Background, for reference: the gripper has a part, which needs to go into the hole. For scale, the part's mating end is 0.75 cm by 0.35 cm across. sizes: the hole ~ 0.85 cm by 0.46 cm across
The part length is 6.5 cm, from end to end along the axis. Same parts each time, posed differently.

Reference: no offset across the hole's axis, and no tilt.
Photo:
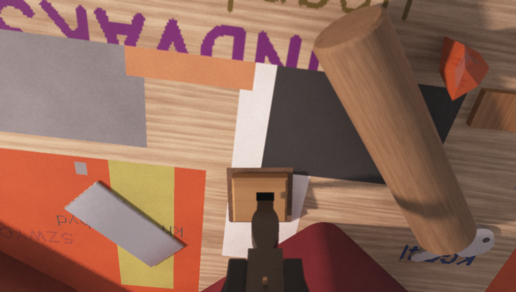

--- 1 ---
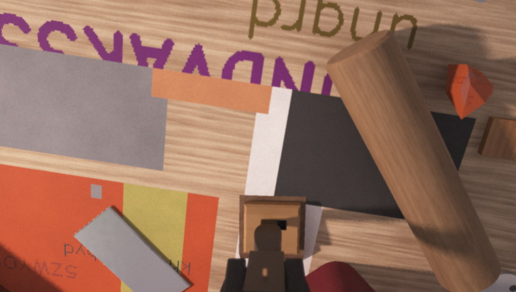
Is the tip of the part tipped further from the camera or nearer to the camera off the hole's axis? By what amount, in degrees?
Nearer, 1.1°

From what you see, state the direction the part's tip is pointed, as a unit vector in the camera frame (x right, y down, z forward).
[0.03, -0.17, 0.98]

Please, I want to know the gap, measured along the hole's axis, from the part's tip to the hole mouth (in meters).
0.0002 m

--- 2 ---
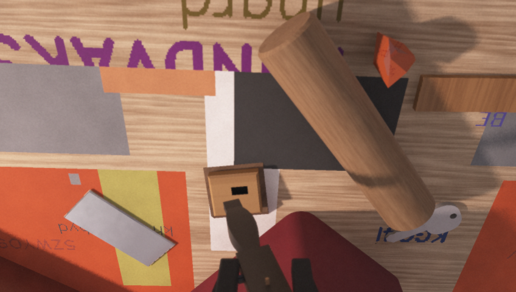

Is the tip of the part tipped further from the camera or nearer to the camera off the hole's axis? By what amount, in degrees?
Nearer, 0.6°

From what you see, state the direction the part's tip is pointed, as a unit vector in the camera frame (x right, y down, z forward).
[-0.30, -0.40, 0.87]

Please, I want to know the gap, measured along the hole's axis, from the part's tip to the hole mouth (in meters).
0.0268 m

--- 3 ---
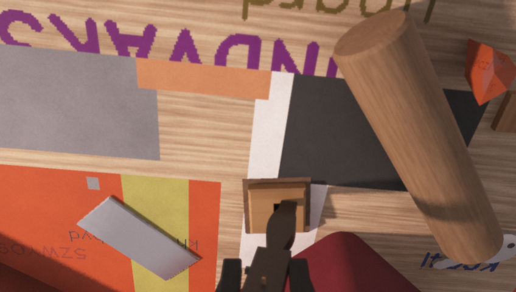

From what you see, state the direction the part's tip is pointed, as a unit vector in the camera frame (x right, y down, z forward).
[0.21, -0.38, 0.90]

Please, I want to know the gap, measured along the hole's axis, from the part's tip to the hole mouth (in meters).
0.0009 m

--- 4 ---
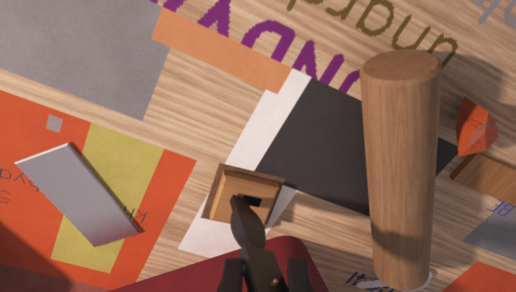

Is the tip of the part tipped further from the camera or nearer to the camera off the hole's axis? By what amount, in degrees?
Nearer, 2.8°

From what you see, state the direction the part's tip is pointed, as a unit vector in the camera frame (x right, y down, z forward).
[-0.24, -0.44, 0.87]

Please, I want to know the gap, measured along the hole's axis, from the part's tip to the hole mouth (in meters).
0.0011 m

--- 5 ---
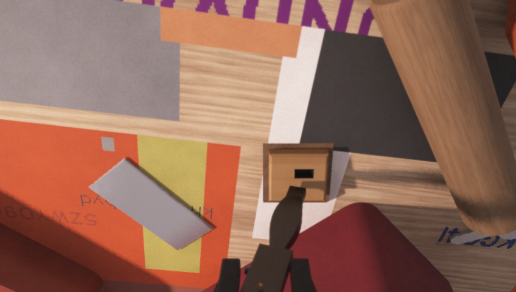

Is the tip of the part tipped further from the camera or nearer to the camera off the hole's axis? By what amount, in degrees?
Nearer, 7.8°

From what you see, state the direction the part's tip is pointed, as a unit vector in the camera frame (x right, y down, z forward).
[0.29, -0.55, 0.78]

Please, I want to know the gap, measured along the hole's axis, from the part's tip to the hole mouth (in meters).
0.0042 m

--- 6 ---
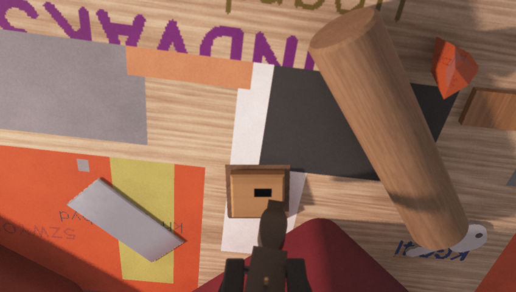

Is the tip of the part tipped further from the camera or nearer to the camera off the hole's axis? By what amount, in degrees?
0.0°

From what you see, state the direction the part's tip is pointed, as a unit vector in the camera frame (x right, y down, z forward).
[0.09, -0.39, 0.92]

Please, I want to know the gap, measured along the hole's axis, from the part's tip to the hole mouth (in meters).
0.0118 m

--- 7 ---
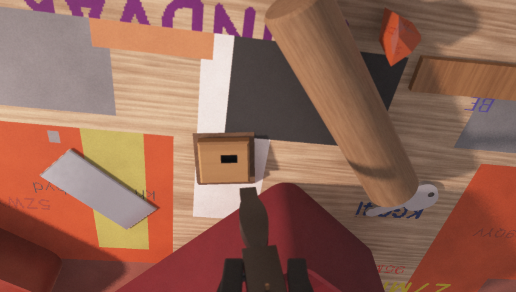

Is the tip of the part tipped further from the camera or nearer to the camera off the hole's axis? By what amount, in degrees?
Nearer, 6.5°

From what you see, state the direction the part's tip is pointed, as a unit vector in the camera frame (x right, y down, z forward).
[-0.15, -0.54, 0.83]

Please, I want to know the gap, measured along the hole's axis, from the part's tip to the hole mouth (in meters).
0.0300 m
